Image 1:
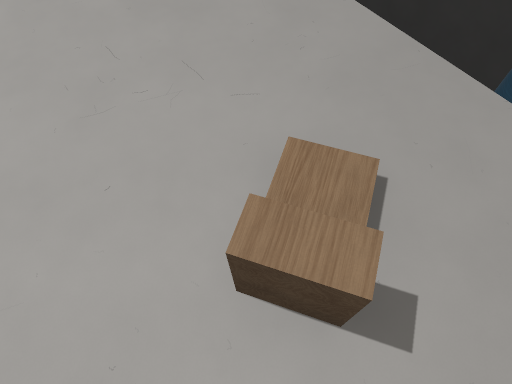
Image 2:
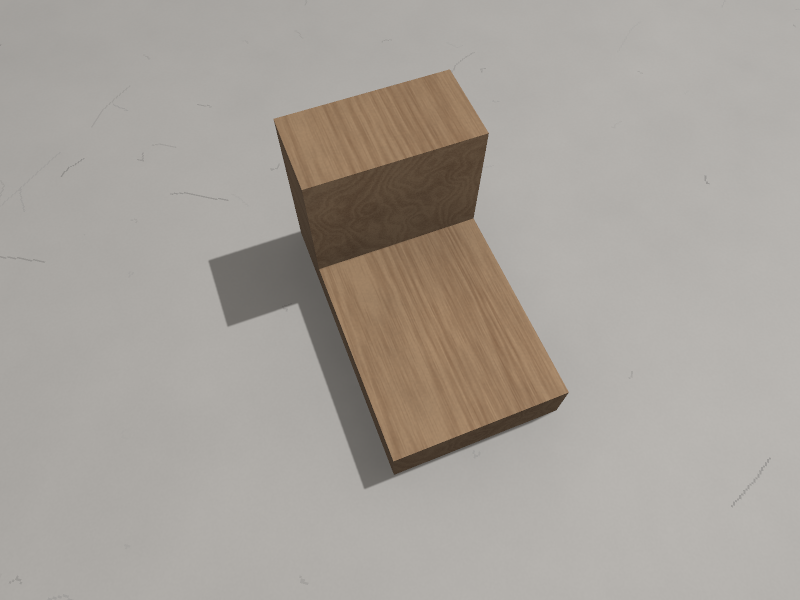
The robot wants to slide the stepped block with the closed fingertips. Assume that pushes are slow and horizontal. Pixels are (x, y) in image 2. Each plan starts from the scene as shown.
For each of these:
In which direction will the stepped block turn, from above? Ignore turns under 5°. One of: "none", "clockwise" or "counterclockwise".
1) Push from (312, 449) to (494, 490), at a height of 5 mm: counterclockwise
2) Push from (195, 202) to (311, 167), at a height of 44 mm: clockwise
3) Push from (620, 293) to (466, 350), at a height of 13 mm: clockwise
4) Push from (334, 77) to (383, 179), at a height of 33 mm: none
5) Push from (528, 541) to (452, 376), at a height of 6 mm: none
